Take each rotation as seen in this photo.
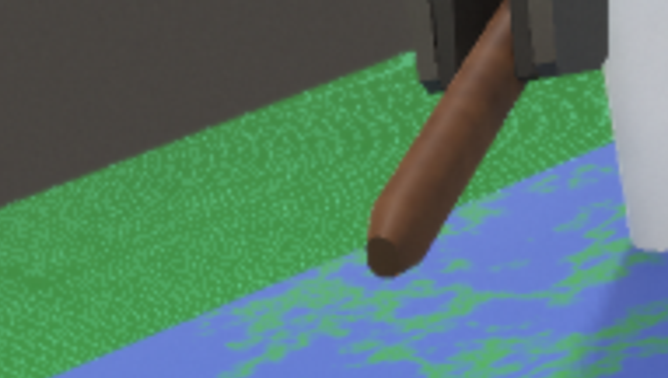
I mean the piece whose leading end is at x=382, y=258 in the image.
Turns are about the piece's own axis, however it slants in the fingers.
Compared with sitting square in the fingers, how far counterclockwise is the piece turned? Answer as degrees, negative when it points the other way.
-16
